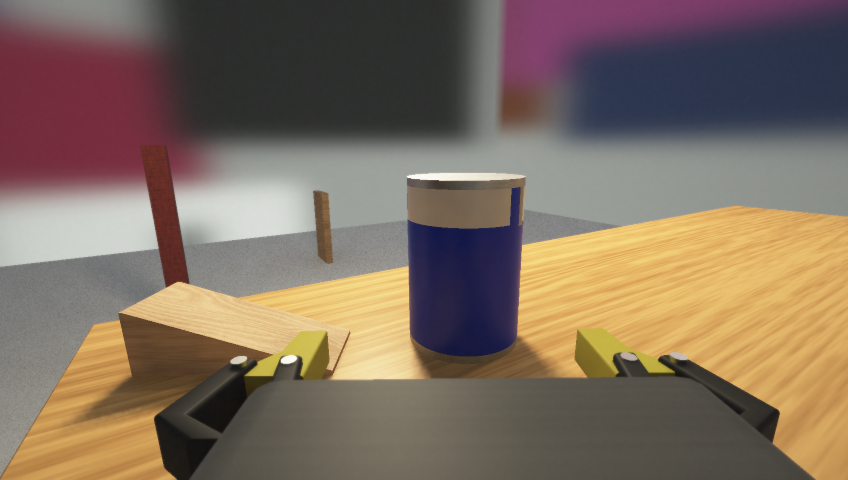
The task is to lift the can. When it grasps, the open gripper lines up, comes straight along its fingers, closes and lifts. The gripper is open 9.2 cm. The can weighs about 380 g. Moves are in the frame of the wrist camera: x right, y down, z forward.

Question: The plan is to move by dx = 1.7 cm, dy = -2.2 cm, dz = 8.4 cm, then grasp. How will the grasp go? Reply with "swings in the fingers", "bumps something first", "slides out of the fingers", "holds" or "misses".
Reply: slides out of the fingers
